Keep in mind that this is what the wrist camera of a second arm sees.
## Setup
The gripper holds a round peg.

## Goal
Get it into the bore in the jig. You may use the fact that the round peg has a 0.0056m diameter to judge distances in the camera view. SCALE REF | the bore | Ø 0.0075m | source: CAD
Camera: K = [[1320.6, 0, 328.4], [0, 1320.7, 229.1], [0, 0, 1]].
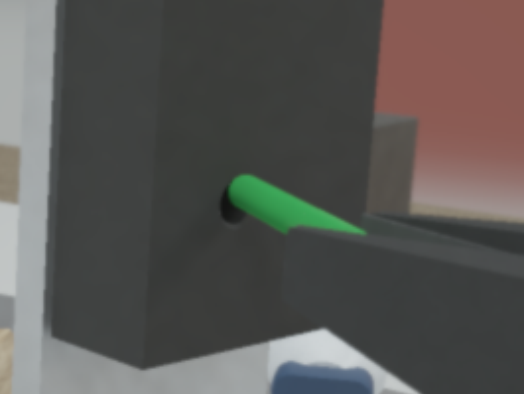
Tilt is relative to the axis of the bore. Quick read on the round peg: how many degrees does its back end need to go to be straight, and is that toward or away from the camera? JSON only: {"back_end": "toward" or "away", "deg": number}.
{"back_end": "away", "deg": 26}
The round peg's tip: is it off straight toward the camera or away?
Away, by 26°.
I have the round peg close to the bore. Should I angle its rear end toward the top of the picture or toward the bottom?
Top
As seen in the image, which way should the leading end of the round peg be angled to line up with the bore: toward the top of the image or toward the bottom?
bottom
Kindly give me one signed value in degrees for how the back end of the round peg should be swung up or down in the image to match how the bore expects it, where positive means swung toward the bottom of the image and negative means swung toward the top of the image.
-6°
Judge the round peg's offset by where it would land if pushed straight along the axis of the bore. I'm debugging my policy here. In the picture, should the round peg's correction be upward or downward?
Downward
